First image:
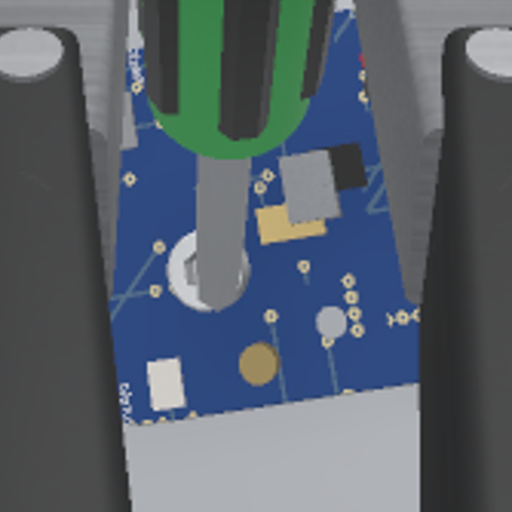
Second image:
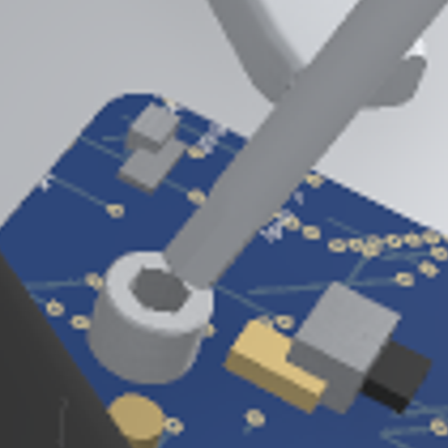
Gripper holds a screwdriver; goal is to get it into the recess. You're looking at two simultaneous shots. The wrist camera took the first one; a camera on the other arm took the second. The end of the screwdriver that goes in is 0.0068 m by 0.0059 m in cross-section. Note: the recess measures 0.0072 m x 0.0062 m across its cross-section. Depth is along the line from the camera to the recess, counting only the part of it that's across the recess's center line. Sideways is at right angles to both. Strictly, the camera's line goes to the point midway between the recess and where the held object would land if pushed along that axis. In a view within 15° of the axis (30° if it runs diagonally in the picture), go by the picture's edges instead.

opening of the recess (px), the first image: (204, 270)
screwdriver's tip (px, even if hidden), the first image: (217, 290)
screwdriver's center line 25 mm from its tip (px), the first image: (220, 227)
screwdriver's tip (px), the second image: (187, 270)
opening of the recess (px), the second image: (159, 290)
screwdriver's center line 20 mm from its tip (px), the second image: (295, 135)
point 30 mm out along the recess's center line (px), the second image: (225, 98)
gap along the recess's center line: 8 mm
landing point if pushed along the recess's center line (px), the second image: (169, 320)
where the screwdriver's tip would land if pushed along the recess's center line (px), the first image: (225, 288)
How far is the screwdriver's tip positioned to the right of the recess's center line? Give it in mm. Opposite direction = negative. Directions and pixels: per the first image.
3
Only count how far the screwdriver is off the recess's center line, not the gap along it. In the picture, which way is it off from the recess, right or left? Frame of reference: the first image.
right
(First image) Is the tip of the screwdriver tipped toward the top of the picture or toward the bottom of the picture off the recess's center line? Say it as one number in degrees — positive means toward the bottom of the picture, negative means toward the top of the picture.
20
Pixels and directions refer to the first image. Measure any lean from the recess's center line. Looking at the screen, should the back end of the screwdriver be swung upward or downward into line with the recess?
downward
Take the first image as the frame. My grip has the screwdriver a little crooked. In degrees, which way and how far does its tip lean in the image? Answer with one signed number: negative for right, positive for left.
9°
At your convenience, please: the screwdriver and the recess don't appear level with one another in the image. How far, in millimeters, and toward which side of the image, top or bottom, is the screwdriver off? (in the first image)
Toward the bottom, 3 mm
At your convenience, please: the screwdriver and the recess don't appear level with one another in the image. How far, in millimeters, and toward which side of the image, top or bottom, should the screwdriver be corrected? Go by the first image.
Toward the top, 3 mm
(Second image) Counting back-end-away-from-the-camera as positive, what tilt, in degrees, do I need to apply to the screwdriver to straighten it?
-16 degrees
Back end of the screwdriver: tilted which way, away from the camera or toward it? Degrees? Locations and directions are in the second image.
Away from the camera, 16°
